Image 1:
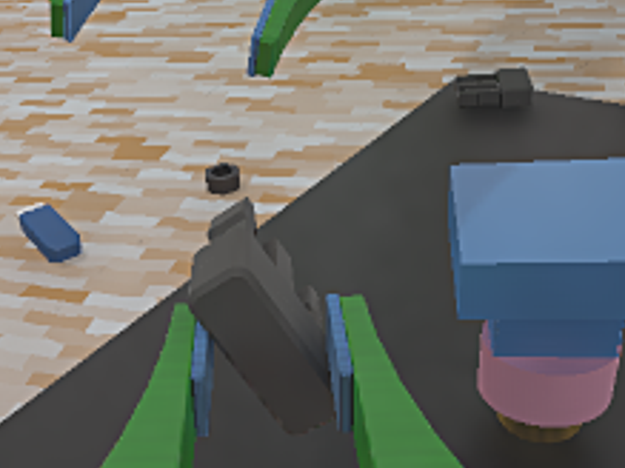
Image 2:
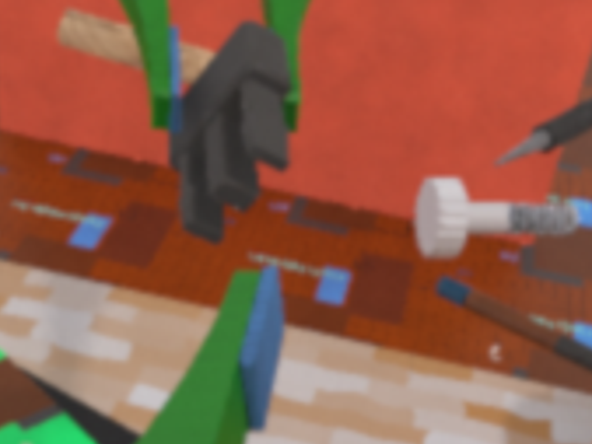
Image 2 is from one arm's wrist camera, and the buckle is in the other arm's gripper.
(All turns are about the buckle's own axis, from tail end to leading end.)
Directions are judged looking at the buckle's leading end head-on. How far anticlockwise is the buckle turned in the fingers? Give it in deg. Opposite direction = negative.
-31

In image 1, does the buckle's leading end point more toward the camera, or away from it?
away
